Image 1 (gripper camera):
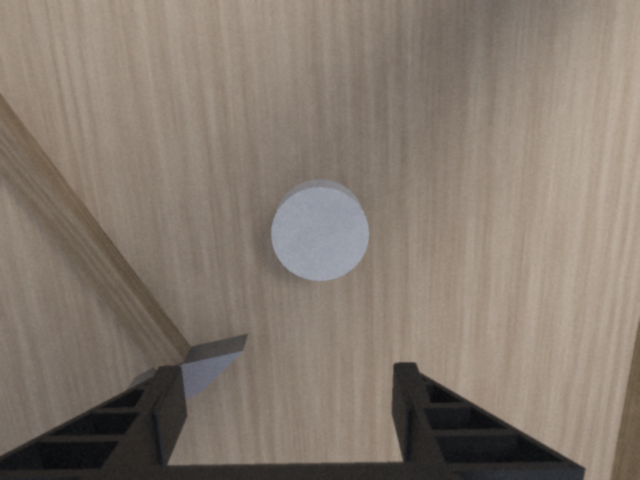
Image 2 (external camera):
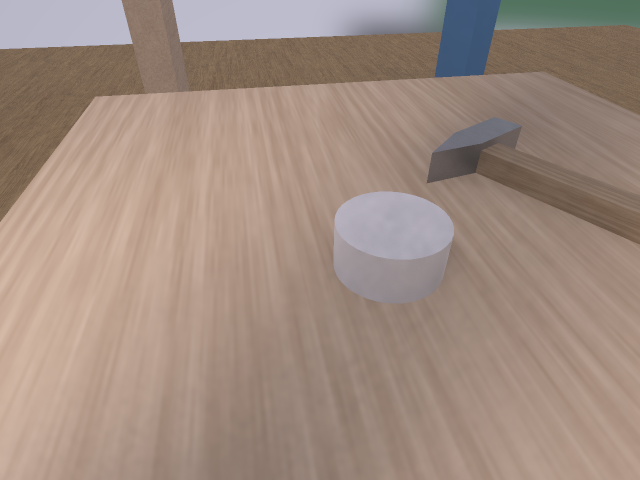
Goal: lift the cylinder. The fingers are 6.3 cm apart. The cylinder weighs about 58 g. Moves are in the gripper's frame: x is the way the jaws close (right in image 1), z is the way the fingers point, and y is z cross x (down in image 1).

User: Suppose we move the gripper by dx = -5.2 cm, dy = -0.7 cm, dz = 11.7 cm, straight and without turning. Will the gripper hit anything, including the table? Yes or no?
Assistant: No

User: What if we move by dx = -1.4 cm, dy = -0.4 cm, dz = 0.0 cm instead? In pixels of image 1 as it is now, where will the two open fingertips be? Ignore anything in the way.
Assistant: (138, 380) and (347, 377)

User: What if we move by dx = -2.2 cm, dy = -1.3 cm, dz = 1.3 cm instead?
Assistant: (125, 333) and (320, 330)

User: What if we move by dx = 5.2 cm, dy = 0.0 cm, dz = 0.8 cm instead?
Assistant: (353, 373) and (549, 370)

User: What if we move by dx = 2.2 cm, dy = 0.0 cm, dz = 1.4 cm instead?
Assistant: (262, 364) and (450, 361)

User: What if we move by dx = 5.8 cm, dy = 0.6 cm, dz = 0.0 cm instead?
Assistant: (374, 405) and (578, 401)

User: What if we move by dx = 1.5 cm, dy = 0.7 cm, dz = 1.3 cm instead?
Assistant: (243, 385) and (430, 382)
